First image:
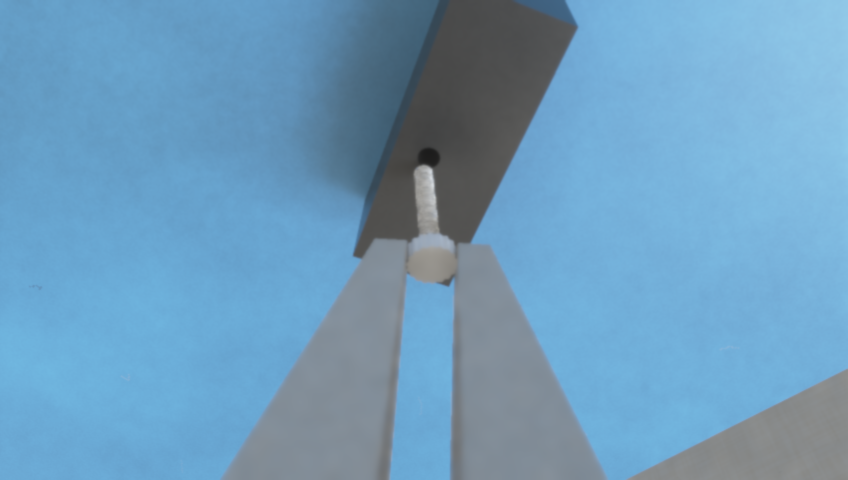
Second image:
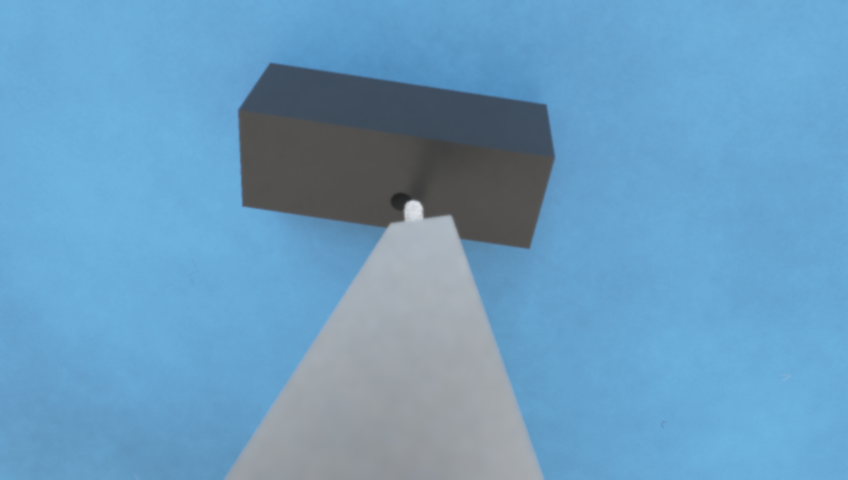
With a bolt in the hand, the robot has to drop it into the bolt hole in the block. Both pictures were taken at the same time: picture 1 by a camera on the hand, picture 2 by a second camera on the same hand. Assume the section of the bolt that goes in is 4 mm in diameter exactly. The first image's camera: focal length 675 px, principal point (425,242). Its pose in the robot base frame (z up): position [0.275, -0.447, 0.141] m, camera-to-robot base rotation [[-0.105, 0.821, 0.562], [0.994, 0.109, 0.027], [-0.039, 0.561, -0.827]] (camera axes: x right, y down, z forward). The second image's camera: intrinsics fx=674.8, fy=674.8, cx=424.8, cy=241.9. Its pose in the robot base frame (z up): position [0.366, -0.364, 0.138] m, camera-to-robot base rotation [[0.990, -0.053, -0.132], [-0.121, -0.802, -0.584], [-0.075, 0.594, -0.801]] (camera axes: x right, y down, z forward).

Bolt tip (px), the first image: (423,172)
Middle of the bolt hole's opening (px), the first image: (428,158)
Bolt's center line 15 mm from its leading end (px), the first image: (427,217)
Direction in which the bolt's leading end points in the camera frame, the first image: [-0.06, -0.67, 0.74]
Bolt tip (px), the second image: (413,208)
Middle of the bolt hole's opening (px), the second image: (401,201)
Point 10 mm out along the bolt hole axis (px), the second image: (396,227)
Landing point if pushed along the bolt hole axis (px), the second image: (414,204)
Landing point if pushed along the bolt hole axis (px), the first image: (423,169)

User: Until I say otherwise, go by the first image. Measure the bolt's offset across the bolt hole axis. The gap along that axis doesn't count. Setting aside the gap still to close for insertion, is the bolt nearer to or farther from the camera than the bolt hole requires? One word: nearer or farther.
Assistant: farther

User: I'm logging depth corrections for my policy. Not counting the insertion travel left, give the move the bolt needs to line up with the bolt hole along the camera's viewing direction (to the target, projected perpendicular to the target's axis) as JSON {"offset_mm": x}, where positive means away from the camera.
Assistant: {"offset_mm": -2.8}

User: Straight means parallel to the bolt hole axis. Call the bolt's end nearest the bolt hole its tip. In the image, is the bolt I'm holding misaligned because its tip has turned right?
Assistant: No

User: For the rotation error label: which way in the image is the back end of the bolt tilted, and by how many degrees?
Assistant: Right, 6°

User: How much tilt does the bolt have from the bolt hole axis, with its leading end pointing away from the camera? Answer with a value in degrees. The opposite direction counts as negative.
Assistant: -8

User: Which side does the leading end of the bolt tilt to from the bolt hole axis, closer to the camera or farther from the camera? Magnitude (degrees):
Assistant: 8 degrees closer

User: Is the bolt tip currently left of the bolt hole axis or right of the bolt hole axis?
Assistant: Left

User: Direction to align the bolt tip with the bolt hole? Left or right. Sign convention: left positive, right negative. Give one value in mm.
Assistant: -0.9

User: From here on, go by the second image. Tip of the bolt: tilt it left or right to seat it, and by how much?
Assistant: Right by 5°

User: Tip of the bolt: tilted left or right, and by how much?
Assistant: Left by 5°

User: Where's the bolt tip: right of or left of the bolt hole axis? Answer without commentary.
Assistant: Right

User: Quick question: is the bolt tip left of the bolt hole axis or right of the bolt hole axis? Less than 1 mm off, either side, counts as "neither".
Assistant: Right
